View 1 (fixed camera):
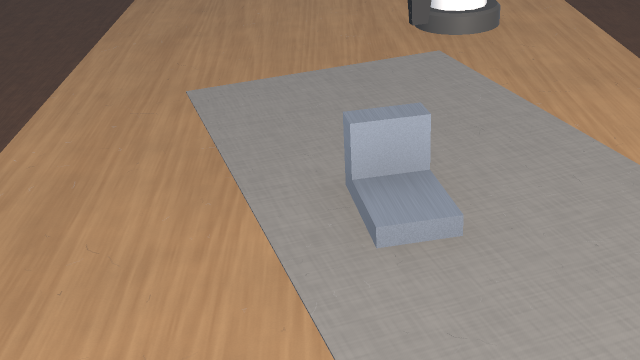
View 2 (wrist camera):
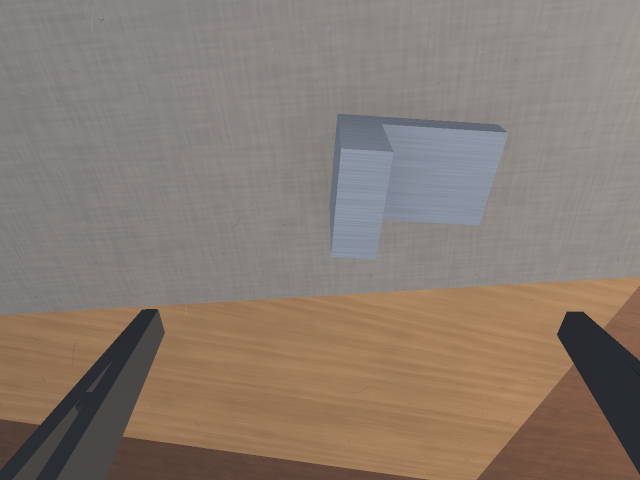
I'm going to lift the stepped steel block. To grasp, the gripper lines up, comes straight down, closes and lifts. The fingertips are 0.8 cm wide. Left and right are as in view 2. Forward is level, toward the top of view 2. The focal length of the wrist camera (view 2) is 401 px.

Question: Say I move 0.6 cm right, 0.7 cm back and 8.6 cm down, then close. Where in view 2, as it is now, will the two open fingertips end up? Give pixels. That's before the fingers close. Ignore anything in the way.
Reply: (241, 200) and (474, 201)

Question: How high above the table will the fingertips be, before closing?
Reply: 3.0 cm

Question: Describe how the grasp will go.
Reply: It's held firmly, and lifts cleanly.

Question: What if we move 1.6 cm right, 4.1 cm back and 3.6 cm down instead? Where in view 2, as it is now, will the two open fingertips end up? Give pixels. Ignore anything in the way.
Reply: (254, 335) and (523, 336)
